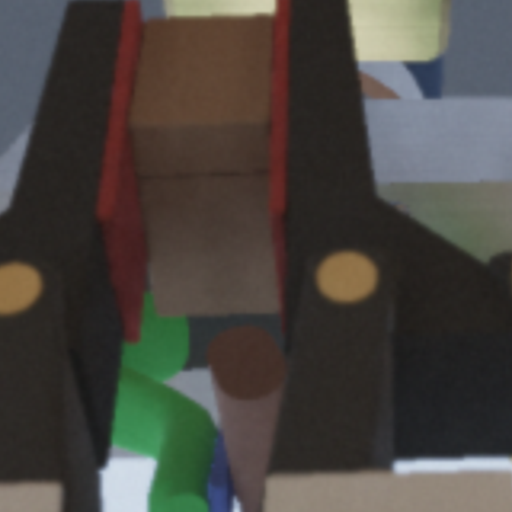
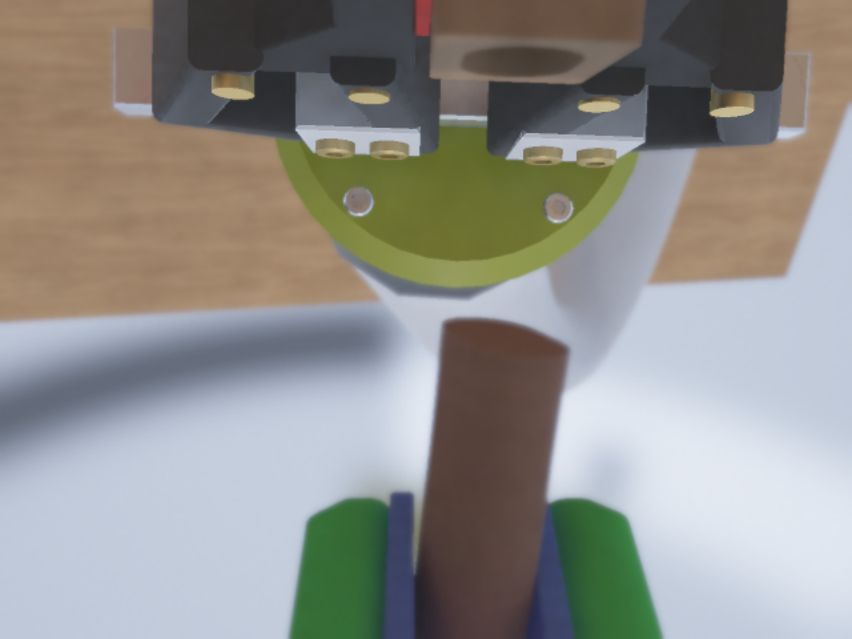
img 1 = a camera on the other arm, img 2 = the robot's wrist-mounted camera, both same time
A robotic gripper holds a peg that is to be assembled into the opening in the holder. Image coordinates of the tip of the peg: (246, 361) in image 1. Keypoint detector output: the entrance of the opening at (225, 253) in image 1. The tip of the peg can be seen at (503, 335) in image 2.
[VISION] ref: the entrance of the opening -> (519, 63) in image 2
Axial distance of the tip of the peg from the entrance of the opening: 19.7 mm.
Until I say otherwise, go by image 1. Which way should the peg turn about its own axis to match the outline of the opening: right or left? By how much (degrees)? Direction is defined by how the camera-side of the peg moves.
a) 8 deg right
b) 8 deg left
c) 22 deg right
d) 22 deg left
d
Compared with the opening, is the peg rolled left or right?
Right
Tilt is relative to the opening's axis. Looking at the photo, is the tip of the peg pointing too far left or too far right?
It's pointing too far left.
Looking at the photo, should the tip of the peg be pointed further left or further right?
It should be pointed further right.
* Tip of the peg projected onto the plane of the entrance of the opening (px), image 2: (519, 54)
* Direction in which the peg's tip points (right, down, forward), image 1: [-0.11, -0.85, -0.52]
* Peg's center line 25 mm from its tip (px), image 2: (465, 625)
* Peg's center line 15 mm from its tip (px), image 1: (264, 453)
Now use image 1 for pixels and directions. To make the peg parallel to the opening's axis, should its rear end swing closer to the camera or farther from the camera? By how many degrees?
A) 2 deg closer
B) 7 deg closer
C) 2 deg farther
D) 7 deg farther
C
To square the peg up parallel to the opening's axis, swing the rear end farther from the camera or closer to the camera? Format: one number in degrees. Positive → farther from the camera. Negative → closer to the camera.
2
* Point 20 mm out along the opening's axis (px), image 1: (240, 388)
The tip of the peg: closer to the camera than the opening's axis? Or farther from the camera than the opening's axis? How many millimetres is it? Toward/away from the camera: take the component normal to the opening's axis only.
Farther, 3.3 mm
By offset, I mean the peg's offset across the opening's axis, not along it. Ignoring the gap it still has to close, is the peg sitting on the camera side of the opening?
No
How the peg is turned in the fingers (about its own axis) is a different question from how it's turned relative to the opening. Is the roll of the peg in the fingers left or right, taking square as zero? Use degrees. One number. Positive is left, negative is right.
-22
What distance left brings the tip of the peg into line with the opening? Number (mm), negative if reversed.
0.9
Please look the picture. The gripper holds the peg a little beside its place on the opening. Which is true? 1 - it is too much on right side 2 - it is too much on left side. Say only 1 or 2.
1
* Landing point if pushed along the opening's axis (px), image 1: (232, 230)
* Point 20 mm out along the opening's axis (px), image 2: (504, 329)
